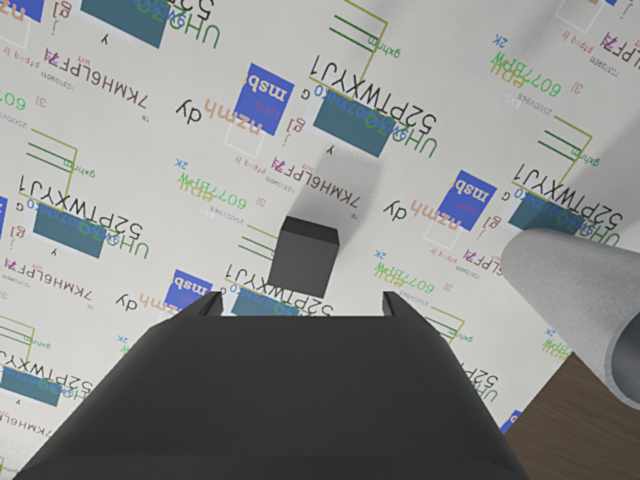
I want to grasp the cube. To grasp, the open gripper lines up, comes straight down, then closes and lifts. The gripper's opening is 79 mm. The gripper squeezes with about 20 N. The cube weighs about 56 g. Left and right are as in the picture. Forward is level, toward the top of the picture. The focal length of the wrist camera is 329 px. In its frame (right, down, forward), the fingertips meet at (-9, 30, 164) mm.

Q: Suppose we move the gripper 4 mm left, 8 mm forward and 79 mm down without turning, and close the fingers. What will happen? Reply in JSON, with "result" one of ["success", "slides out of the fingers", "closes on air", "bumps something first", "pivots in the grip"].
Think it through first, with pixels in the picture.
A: Open fingertips: (247, 237) and (357, 237)
Their height above the table: 14 mm
Way in: clear.
The fingers overlap it by 26 mm from their tips.
Width at the pads: 41 mm
Once gripped, the pads press on it about 5° from head-on.
Weight: about 56 g
Center of mass: (304, 255), 14 mm horizontally from the middle of where it's gripped
The pads can hold that.
Answer: {"result": "success"}

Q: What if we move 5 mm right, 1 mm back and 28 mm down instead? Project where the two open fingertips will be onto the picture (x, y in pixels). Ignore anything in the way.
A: (245, 278) and (382, 278)

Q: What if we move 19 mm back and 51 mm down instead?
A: (247, 289) and (367, 289)

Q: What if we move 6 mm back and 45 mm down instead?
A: (244, 275) and (369, 274)

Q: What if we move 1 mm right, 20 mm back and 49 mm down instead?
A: (248, 291) and (368, 291)
